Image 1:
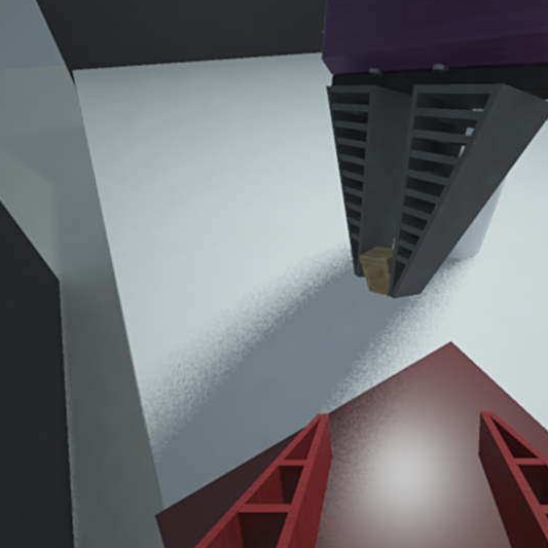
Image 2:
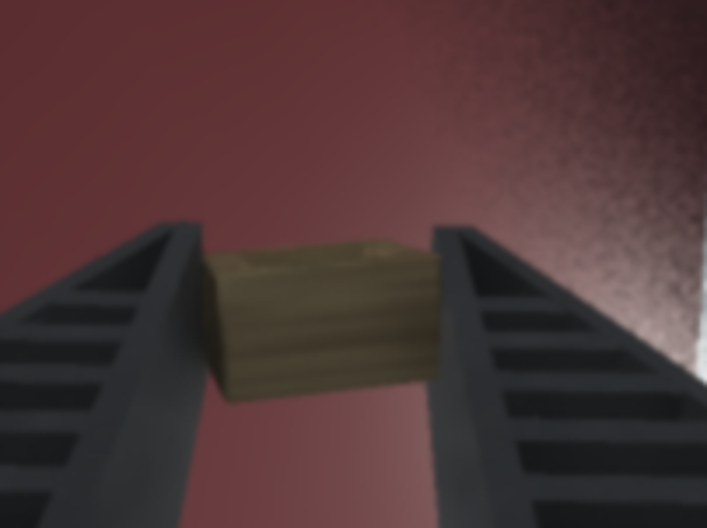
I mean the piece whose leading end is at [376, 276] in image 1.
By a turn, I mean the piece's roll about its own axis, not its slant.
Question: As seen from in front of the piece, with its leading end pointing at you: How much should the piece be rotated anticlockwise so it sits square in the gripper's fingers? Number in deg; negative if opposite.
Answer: -13
